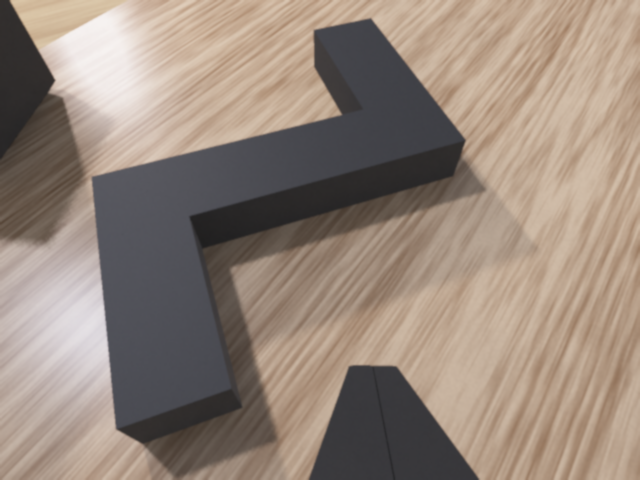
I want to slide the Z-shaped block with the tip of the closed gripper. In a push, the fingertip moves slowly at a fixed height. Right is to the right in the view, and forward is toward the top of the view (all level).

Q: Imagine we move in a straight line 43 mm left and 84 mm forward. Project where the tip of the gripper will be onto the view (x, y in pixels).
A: (215, 111)

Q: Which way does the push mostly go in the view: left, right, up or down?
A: up

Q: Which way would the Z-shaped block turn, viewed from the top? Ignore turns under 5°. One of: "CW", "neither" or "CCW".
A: CW
